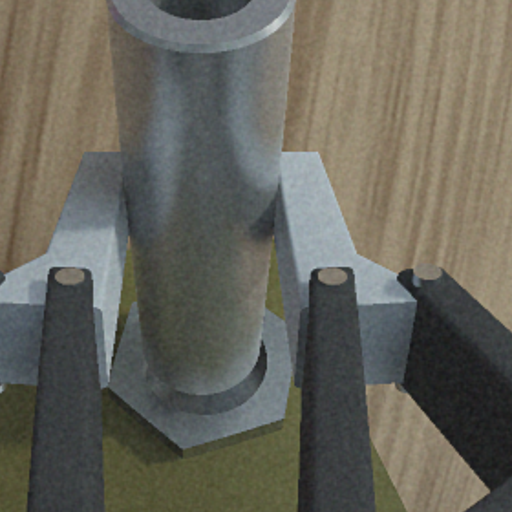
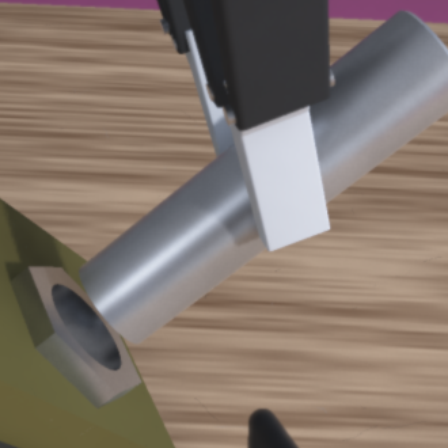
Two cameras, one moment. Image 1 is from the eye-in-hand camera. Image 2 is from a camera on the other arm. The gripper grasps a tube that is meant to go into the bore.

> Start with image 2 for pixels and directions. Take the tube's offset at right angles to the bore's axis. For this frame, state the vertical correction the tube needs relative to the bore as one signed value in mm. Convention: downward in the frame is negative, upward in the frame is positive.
-0.9 mm

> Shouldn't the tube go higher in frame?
No

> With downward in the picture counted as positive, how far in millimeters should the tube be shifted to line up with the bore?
+0.9 mm
